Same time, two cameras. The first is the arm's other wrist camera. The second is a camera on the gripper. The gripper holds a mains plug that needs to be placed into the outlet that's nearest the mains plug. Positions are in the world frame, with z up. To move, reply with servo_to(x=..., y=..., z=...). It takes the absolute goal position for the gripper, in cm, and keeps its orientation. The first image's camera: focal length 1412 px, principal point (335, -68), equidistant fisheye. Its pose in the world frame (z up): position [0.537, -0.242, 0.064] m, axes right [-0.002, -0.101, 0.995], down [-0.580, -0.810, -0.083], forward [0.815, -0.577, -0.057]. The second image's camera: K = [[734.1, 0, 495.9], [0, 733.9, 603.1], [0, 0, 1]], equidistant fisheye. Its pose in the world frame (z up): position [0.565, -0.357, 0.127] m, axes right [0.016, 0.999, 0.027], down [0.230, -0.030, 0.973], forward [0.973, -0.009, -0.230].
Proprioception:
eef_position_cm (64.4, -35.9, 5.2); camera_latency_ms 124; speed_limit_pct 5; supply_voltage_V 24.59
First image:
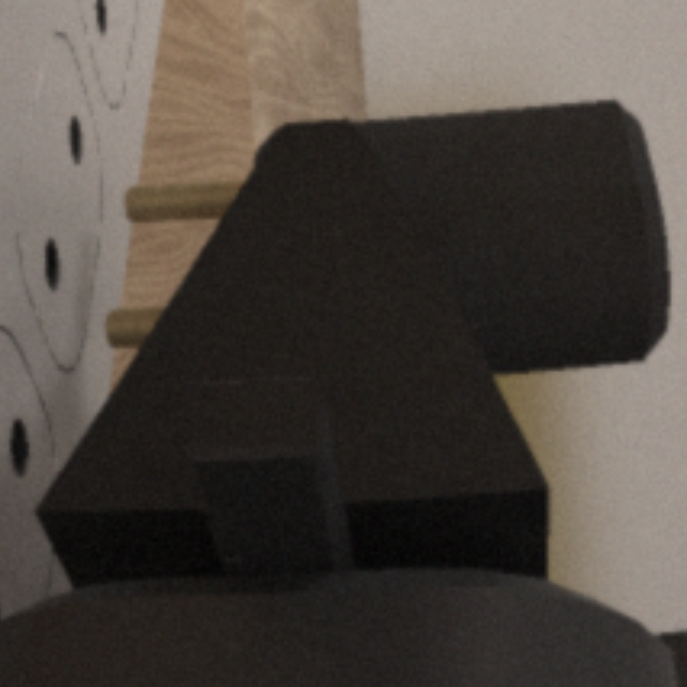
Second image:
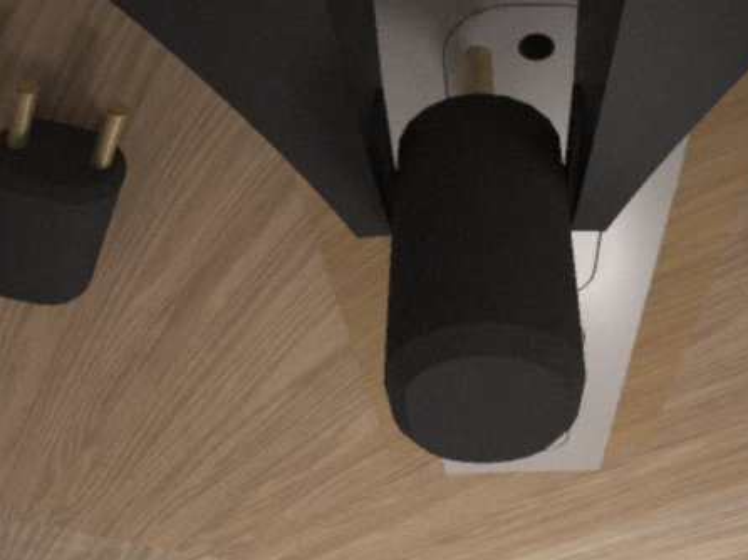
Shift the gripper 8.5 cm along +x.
servo_to(x=72.9, y=-35.9, z=5.2)
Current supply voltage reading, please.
24.59 V
